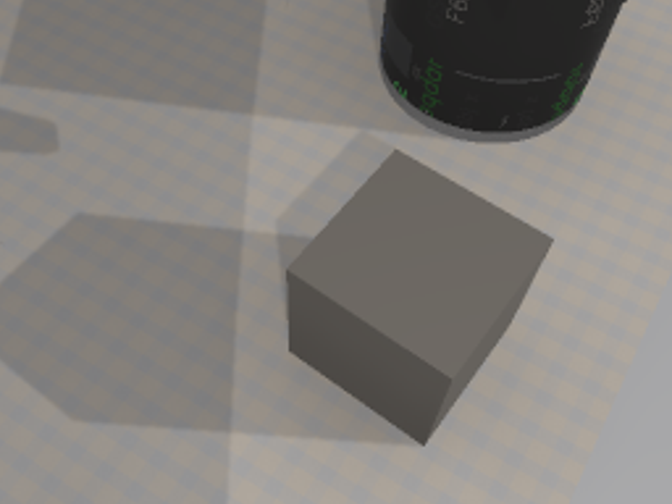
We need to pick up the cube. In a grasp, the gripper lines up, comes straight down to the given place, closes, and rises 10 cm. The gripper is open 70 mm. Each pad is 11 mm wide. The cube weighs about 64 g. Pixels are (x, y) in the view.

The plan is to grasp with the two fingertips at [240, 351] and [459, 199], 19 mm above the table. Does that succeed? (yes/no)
yes
